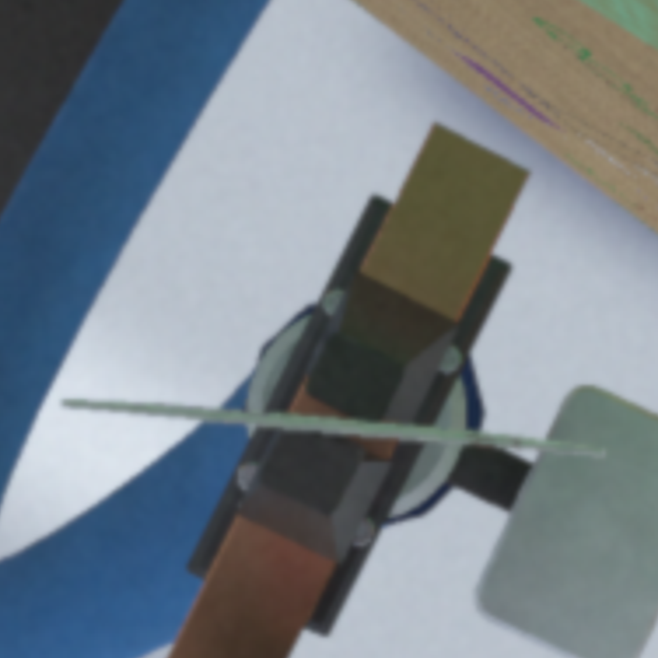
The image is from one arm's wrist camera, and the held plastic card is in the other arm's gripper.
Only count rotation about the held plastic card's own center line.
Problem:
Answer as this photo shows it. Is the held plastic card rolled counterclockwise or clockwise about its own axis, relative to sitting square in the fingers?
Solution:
Counterclockwise

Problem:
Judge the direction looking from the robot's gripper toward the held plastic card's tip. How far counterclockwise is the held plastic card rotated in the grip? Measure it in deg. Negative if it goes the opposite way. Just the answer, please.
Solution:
-21.3

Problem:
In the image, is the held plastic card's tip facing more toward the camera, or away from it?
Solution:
Toward

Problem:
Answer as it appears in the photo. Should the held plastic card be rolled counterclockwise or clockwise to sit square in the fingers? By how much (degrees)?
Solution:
21.3° clockwise
